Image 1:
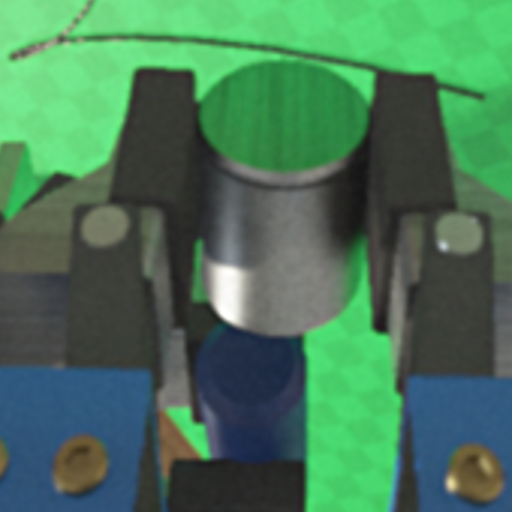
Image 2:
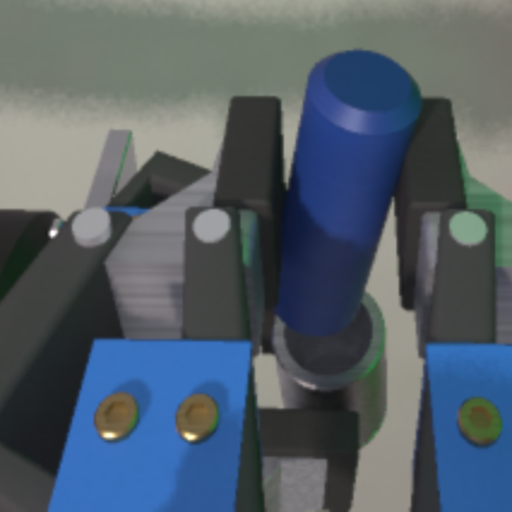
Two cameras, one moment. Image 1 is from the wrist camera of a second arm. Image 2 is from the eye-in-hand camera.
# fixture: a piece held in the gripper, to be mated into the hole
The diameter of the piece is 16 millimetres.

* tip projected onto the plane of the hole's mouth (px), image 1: (251, 275)
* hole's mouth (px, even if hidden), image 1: (281, 266)
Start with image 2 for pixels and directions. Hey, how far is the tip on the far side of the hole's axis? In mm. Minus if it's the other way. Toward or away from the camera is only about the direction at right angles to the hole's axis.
-4
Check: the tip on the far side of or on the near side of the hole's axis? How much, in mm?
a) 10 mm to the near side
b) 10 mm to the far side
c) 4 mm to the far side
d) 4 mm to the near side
d
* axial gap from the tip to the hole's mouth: 17 mm
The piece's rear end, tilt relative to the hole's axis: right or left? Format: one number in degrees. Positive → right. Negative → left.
12
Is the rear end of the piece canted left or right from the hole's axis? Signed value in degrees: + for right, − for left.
12
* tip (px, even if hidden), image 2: (313, 297)
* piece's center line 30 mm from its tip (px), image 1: (258, 444)
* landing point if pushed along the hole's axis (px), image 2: (319, 350)
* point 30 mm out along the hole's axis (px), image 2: (318, 232)
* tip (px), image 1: (251, 361)
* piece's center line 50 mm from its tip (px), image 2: (365, 85)
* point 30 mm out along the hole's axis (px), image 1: (278, 407)
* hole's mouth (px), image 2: (328, 329)
